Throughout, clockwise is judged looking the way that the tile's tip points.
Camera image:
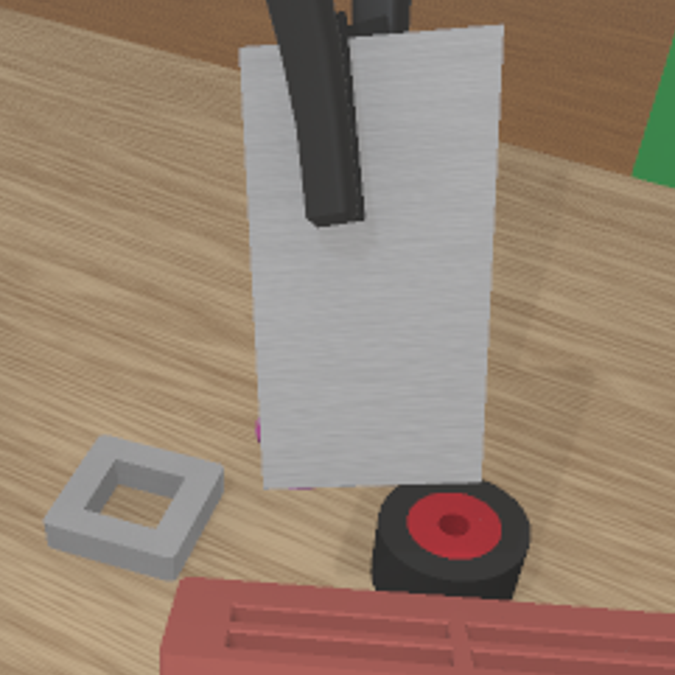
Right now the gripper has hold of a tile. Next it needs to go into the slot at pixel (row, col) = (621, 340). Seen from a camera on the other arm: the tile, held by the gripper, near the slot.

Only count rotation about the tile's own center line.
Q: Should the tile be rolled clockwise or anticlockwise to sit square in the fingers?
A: clockwise

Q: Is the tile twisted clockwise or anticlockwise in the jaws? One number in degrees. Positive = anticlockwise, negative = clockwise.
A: +31
